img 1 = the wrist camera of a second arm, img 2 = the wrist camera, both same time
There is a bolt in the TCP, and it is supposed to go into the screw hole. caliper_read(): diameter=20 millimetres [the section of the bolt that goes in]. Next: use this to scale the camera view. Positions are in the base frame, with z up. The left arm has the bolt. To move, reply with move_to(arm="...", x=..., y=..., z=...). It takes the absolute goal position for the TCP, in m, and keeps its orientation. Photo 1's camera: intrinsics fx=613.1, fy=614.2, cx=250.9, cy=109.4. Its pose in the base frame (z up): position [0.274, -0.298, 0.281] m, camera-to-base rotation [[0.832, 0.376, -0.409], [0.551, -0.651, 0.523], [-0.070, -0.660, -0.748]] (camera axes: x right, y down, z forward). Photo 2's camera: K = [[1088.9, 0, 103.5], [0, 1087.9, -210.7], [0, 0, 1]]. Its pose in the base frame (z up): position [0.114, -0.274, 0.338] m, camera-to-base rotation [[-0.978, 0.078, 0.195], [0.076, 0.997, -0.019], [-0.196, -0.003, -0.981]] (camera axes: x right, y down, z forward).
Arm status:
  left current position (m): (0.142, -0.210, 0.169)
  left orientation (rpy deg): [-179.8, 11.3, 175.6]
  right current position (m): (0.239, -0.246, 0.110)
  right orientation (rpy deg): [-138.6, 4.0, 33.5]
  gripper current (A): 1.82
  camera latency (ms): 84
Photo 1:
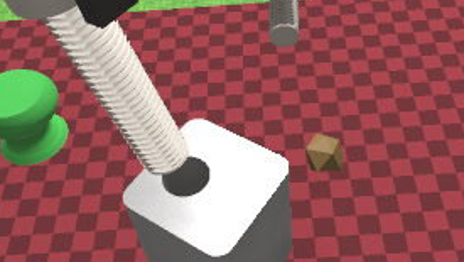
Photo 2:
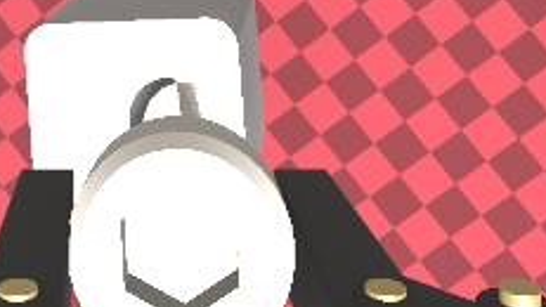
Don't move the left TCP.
move_to(arm="left", x=0.142, y=-0.210, z=0.169)
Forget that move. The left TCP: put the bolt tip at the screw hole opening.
move_to(arm="left", x=0.148, y=-0.207, z=0.156)
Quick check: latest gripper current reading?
1.82 A
